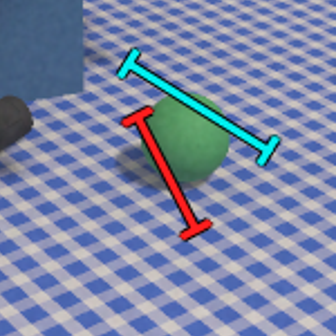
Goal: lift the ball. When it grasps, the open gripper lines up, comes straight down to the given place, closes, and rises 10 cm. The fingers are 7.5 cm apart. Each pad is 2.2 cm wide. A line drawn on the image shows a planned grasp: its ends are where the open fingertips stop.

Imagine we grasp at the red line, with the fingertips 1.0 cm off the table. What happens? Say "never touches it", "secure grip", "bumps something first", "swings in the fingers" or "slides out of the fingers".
secure grip
